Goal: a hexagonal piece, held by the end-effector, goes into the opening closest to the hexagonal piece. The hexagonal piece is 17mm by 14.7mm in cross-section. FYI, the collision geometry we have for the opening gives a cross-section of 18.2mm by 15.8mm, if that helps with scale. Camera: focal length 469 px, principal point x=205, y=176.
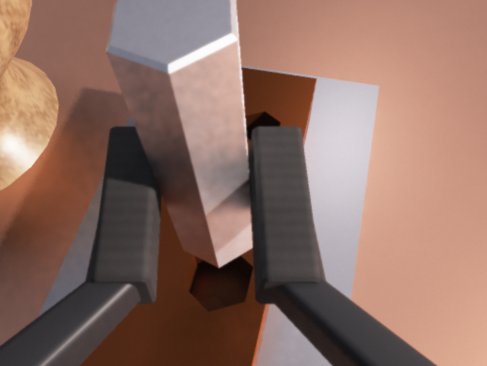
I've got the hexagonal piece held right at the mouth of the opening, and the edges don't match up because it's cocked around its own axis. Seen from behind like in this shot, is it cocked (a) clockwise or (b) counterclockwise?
b
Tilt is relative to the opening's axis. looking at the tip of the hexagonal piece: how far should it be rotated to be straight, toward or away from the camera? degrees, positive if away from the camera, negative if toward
+2°
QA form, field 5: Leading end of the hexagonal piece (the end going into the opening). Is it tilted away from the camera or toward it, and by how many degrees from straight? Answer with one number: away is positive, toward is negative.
-2°
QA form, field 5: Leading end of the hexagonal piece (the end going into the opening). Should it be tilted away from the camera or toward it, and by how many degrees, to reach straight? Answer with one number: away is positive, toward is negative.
2°
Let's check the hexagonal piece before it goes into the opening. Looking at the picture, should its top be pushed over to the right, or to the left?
Right
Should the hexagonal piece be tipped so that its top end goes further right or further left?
right
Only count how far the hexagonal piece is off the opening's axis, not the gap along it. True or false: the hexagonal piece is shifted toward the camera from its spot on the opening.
False
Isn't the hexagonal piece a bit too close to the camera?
No
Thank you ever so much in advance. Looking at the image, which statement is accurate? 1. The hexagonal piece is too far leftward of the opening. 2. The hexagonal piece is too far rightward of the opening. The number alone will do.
2
